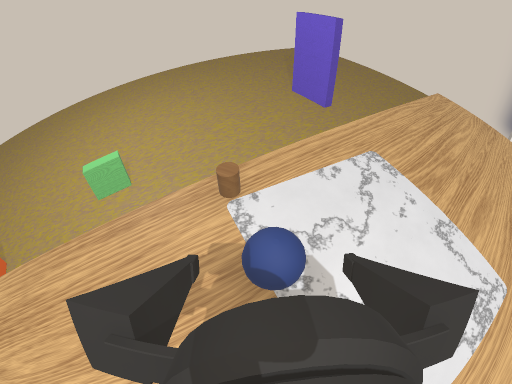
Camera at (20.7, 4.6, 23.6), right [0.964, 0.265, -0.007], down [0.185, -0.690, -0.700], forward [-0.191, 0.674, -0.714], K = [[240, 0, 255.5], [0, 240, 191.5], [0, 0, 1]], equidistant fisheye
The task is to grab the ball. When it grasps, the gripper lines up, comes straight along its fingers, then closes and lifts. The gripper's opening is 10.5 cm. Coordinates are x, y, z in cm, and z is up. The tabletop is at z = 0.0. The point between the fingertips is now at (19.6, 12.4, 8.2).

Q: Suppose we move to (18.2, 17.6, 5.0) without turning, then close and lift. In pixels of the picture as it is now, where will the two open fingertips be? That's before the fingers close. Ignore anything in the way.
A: (213, 229) and (322, 229)

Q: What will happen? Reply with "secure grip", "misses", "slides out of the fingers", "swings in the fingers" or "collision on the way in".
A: slides out of the fingers
